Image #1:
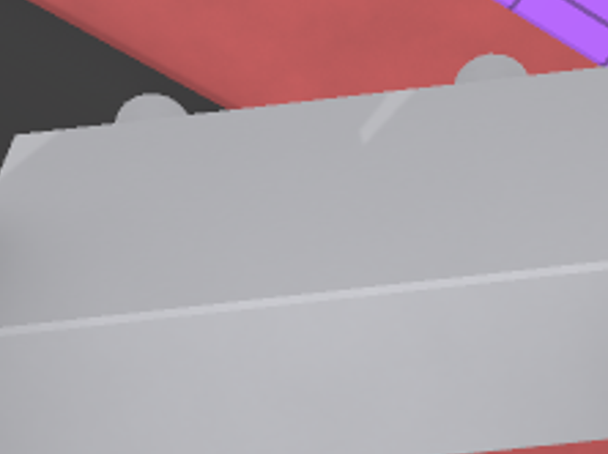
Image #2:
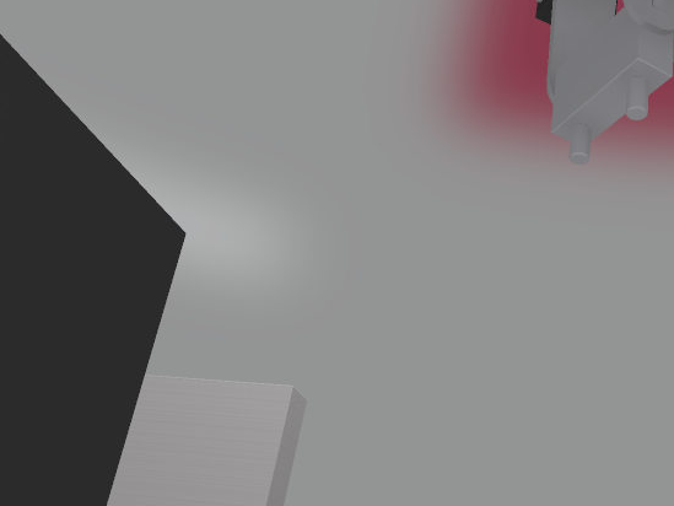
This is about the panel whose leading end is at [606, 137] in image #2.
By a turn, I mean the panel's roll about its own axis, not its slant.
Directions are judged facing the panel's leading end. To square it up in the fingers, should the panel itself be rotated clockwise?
No

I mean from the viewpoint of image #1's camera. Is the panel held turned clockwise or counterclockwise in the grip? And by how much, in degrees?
Counterclockwise, 6 deg

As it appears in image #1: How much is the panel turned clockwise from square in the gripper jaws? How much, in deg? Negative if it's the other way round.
-6
